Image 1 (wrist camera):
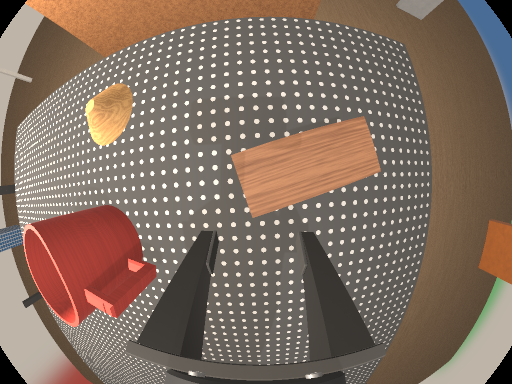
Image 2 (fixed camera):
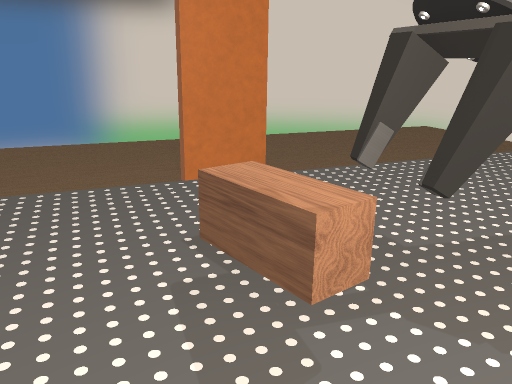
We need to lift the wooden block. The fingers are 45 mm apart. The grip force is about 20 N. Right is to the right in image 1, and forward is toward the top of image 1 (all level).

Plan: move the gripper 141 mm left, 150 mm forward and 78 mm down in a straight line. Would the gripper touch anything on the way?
Yes.
